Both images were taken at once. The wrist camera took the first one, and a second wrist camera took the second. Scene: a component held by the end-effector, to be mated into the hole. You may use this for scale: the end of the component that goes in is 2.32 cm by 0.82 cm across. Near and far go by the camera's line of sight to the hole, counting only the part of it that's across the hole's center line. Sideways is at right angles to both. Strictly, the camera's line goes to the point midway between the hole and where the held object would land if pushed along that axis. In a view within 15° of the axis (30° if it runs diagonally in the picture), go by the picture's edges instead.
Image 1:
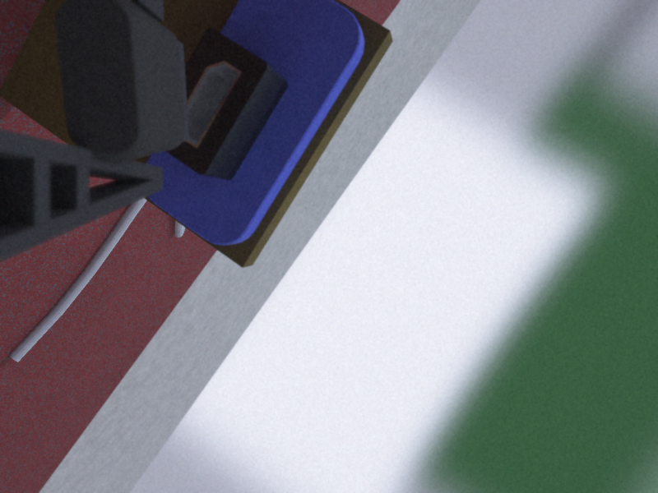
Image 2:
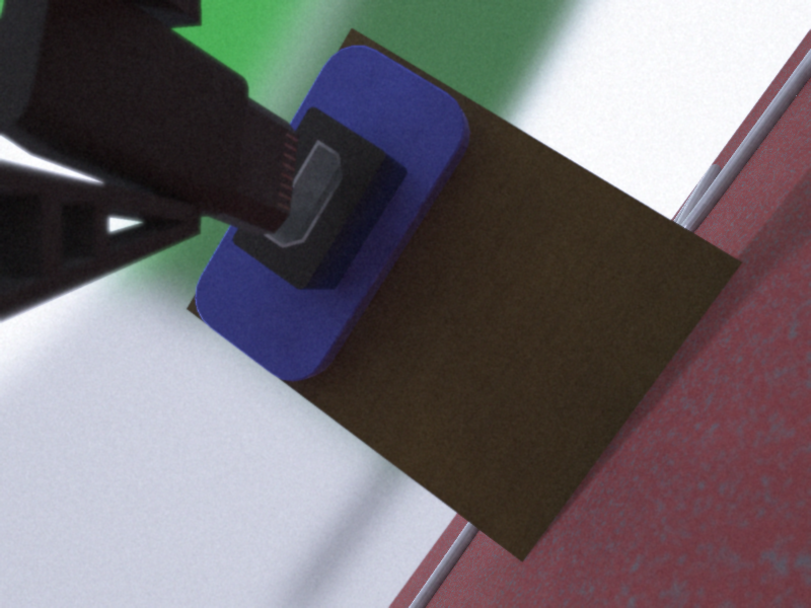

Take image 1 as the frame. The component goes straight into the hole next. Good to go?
Not yet. Tilt the component's rear end 3° toward the top of the picture and 19° to the far side, pivoting on its tip. Roll it 33° clockwise, as seen from its rear end. Move the component 2.2 mm toward the top of the picture and 0.6 mm to the near side. Then push it straight in.
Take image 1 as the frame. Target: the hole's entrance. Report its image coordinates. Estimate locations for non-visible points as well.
(205, 101)
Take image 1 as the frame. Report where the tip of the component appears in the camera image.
(169, 93)
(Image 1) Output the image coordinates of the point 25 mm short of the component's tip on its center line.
(144, 87)
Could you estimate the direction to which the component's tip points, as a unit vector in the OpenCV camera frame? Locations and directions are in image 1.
[-0.07, -0.23, 0.97]
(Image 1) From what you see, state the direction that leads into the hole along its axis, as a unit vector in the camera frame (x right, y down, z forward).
[0.21, -0.04, 0.98]
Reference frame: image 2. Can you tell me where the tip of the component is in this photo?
(279, 177)
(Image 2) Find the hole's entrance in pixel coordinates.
(306, 198)
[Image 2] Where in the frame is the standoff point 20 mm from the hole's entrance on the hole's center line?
(266, 184)
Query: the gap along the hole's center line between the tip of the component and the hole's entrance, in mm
17.6
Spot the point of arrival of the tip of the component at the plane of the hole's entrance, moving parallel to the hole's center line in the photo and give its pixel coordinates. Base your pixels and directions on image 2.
(312, 191)
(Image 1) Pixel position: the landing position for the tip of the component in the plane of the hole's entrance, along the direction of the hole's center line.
(200, 108)
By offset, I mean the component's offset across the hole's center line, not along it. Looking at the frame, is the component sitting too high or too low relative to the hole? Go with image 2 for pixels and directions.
Too high
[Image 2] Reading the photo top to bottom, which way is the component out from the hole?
Toward the top
